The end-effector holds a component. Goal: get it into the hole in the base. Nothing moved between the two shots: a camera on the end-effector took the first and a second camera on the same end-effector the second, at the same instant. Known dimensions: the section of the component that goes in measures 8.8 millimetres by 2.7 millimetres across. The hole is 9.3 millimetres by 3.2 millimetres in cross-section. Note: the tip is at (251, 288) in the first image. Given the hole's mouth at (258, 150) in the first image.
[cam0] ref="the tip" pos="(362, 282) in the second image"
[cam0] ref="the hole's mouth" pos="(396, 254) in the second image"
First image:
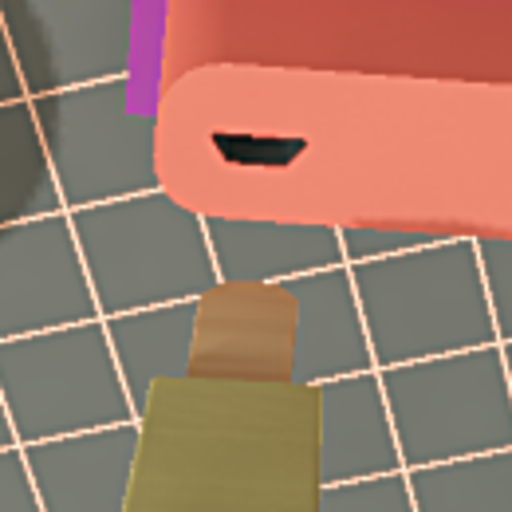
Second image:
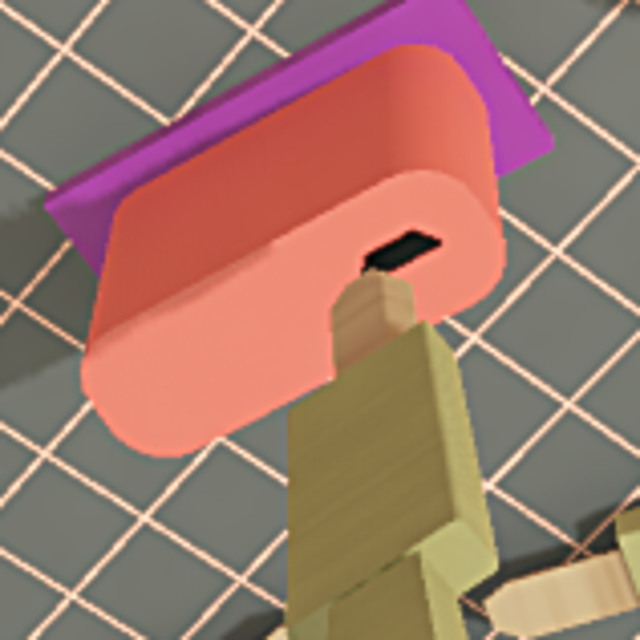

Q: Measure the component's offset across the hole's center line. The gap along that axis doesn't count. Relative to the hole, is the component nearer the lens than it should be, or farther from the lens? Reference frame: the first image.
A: Farther
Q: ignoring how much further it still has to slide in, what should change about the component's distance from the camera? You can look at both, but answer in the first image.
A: make it closer
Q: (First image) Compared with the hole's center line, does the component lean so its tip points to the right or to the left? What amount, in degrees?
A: right, 4.0°
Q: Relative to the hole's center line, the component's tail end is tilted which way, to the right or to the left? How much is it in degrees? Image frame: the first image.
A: left, 4.0°
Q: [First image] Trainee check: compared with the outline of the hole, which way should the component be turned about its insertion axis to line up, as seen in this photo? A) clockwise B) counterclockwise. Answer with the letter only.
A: A
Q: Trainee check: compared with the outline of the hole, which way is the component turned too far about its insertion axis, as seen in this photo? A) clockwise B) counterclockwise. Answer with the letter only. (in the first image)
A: B
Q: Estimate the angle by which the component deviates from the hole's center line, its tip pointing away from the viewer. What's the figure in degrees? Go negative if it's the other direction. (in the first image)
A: -1.4
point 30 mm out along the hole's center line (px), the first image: (260, 314)
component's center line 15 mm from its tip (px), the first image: (239, 383)
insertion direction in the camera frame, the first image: [0.04, -0.42, 0.91]
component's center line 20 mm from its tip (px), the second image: (373, 397)
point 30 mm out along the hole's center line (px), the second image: (402, 434)
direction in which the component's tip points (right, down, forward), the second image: [-0.06, -0.31, 0.95]
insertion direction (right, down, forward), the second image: [-0.02, -0.37, 0.93]
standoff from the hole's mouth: 14.7 mm
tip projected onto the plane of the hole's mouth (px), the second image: (362, 203)
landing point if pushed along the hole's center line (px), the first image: (251, 211)
